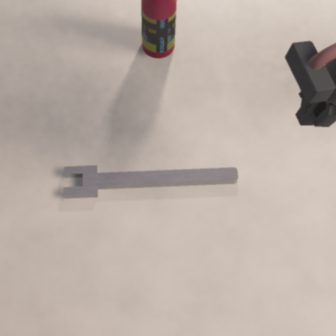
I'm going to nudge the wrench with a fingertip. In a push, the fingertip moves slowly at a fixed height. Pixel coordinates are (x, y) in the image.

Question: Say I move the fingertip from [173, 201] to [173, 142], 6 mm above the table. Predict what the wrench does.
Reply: It slides, and turns counterclockwise by about 35° (seen from above).
